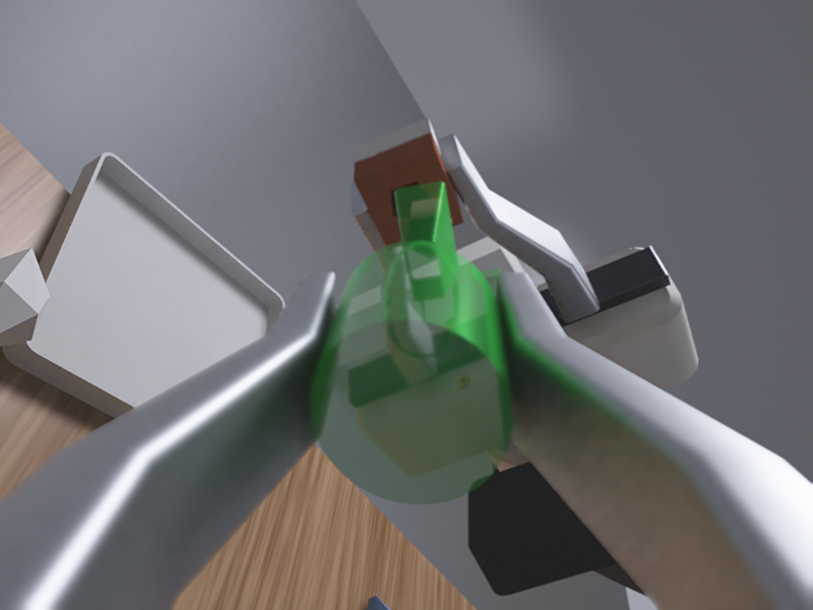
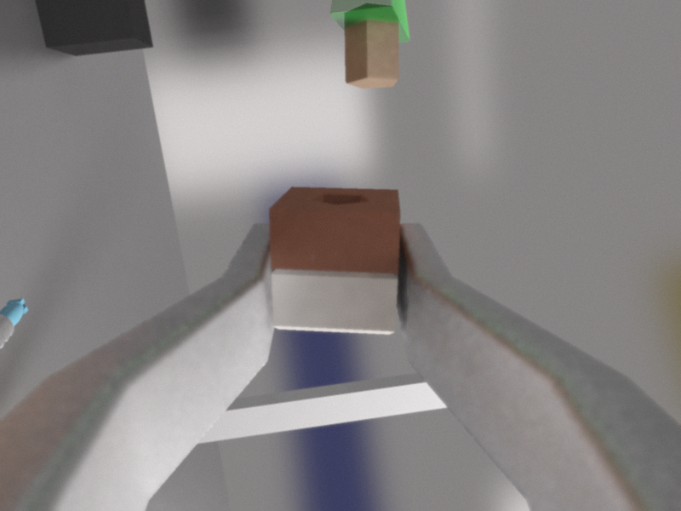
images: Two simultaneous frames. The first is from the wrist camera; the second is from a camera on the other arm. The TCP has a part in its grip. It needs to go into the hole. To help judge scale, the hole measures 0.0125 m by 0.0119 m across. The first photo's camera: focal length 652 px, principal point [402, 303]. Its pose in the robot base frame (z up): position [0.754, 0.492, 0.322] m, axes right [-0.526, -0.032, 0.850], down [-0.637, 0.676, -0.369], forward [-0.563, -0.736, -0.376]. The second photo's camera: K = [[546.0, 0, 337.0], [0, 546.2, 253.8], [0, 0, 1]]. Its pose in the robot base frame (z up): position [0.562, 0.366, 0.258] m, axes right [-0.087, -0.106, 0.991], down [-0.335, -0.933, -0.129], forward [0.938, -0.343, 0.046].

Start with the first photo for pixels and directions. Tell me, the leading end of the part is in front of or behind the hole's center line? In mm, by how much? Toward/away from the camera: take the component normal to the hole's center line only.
In front, 6.9 mm
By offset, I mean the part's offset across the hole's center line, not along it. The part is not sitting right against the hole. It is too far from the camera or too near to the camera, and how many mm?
Too near to the camera, by 6.9 mm.
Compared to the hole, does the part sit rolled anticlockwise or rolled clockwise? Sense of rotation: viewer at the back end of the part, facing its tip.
Clockwise
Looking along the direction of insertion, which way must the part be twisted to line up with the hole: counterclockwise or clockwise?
counterclockwise
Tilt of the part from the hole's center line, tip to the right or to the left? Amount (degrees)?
Right, 5 deg
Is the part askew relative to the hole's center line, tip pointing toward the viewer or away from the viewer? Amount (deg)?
Away, 10 deg
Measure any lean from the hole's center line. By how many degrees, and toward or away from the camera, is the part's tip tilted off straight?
10 degrees, away from the camera.
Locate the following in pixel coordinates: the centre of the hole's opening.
[410, 202]
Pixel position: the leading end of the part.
[429, 216]
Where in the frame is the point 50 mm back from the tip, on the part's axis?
[420, 312]
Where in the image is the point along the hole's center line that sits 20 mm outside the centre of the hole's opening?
[414, 238]
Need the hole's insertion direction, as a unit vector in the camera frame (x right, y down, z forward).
[-0.04, -0.59, 0.81]
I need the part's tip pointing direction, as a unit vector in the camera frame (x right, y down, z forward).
[0.07, -0.46, 0.89]
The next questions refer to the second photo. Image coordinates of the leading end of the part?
[373, 83]
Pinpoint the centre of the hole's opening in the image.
[339, 198]
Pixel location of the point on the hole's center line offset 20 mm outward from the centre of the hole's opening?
[341, 93]
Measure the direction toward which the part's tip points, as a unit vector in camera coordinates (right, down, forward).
[0.02, 0.99, 0.10]
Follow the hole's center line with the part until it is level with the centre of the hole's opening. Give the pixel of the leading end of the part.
[370, 194]
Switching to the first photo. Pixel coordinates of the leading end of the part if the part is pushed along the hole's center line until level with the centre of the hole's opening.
[422, 177]
